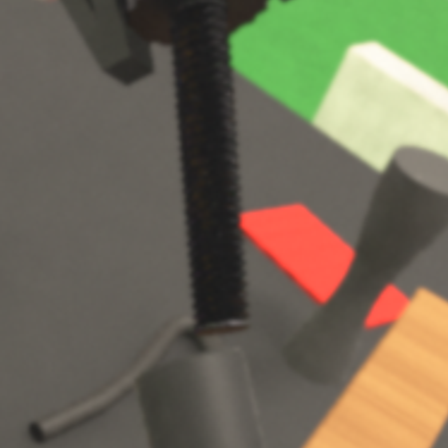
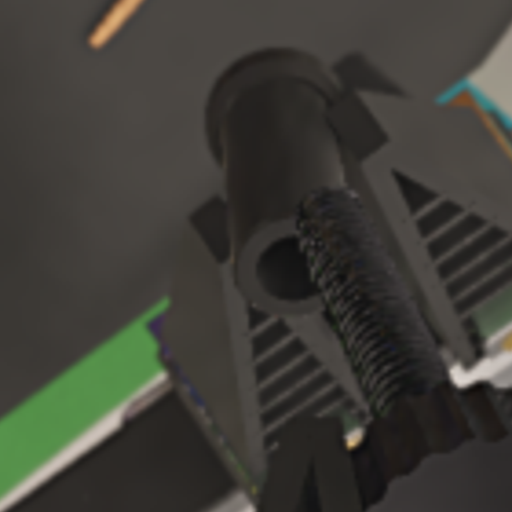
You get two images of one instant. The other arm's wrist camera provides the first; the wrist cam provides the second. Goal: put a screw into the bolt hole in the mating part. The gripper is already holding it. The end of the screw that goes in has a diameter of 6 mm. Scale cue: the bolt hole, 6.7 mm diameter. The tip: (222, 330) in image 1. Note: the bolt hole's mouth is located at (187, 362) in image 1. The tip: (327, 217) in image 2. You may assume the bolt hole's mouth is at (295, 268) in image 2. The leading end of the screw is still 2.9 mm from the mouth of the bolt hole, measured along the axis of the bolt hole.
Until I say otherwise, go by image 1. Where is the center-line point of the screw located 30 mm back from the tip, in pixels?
(199, 25)
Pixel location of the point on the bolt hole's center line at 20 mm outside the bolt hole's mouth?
(140, 158)
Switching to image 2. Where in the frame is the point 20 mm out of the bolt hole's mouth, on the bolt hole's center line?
(316, 423)
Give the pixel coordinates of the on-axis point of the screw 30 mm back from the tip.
(440, 458)
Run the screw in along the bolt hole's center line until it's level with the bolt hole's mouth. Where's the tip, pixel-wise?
(324, 197)
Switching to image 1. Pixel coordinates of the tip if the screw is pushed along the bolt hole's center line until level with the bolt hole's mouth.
(228, 359)
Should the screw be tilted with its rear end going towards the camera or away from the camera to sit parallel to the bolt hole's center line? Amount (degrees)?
Away, 0.6°
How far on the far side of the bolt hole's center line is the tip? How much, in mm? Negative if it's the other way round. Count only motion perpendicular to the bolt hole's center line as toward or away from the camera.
5.8
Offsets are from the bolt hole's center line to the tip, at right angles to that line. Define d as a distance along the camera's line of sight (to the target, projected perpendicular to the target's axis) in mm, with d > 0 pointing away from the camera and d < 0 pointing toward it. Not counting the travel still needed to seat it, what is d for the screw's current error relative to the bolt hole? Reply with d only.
5.8
